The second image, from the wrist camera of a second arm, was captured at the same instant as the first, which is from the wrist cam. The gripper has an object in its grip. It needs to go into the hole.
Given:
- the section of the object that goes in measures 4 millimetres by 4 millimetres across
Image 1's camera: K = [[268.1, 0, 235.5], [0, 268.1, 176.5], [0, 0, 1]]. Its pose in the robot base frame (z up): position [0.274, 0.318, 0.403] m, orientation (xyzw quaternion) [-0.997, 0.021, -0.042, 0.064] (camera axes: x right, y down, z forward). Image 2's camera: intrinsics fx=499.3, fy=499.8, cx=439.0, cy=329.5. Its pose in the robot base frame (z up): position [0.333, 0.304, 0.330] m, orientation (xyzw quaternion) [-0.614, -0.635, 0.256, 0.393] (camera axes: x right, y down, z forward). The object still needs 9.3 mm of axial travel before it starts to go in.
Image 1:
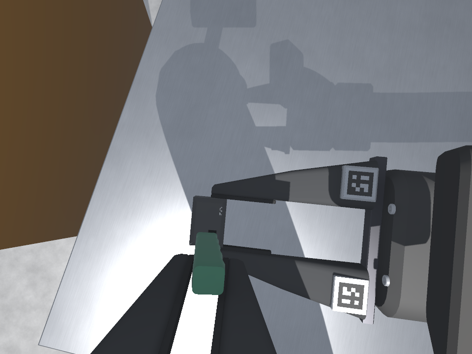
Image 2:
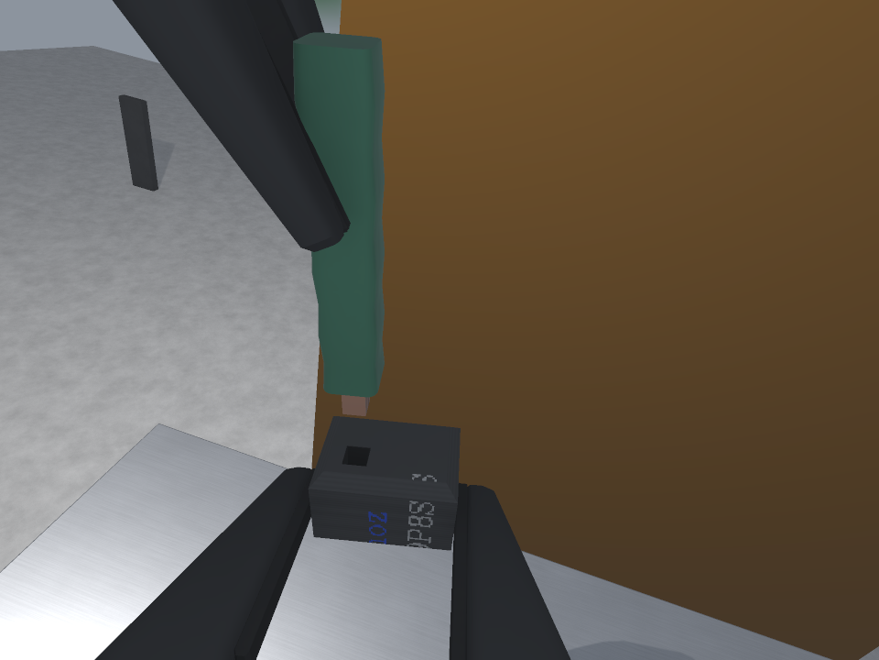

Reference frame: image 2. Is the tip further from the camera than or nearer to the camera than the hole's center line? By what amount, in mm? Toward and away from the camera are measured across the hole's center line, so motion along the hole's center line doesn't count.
further, 2.6 mm

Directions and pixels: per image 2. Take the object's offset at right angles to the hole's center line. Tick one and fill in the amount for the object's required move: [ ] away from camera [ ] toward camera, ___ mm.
Toward camera, 2.6 mm

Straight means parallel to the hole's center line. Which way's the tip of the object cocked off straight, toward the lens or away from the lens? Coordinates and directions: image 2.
Away

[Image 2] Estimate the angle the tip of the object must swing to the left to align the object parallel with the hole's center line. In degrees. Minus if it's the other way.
+1
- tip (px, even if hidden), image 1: (206, 238)
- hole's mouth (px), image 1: (212, 234)
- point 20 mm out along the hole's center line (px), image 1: (210, 243)
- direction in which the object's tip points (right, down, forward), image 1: [-0.12, 0.01, 0.99]
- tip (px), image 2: (356, 407)
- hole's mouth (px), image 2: (356, 455)
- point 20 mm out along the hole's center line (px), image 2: (354, 367)
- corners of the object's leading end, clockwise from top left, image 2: (347, 398), (369, 400), (365, 416), (342, 414)
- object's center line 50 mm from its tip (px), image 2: (342, 98)
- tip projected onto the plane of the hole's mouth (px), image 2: (357, 445)
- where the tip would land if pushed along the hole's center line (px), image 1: (207, 234)

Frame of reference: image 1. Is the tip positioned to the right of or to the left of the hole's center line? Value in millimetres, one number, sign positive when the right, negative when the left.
-2.6
